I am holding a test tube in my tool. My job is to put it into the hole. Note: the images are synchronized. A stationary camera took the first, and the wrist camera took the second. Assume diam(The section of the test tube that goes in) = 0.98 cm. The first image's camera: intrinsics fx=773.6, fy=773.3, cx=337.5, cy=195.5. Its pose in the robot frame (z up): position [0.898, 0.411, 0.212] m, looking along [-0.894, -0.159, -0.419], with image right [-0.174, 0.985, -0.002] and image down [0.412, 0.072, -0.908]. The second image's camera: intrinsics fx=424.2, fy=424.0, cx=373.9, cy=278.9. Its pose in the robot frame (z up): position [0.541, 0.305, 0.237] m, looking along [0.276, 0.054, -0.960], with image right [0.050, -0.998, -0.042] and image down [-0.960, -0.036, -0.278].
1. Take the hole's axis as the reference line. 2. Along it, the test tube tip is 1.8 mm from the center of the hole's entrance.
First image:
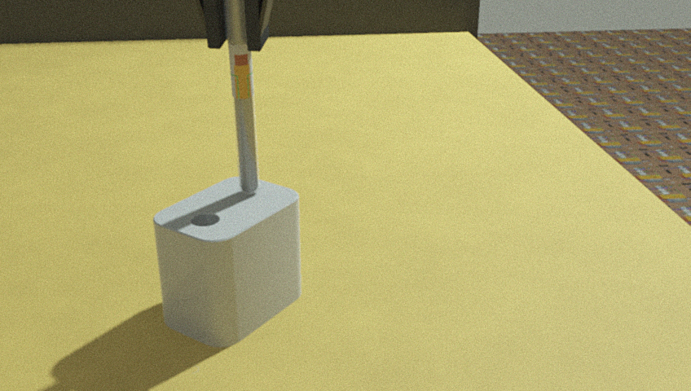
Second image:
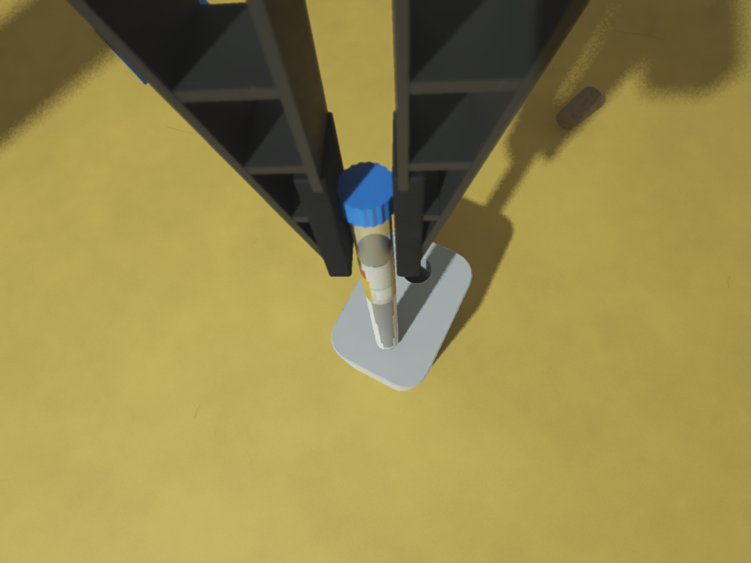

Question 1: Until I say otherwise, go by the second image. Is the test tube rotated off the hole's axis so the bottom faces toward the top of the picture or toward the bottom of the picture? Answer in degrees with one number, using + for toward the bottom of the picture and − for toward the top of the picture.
9
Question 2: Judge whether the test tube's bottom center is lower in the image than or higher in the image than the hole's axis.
lower
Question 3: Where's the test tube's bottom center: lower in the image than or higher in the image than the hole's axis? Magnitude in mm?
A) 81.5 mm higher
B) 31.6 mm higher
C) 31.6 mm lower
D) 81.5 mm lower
C
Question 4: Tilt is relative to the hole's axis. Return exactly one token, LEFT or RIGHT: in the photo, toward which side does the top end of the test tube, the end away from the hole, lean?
LEFT
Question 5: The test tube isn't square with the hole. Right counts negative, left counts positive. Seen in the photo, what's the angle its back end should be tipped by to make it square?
-2°
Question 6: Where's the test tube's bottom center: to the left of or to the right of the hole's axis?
left
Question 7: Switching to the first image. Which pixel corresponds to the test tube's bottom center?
x=249, y=189
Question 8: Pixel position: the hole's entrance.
x=205, y=219
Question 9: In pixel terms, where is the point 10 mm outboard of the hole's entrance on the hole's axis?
x=203, y=199
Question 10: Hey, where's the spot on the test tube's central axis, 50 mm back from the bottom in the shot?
x=243, y=97
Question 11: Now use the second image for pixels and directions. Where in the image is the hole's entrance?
x=416, y=269
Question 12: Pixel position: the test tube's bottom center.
x=387, y=339
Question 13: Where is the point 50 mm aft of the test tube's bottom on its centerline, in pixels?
x=380, y=291
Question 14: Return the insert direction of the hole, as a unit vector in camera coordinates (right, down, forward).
[0.04, 0.28, 0.96]
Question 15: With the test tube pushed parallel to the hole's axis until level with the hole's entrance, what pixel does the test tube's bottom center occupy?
x=387, y=339
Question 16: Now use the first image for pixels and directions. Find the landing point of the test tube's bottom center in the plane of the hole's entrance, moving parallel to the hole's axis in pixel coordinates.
x=249, y=192
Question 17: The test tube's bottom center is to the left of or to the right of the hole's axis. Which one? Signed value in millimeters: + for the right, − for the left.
21.7
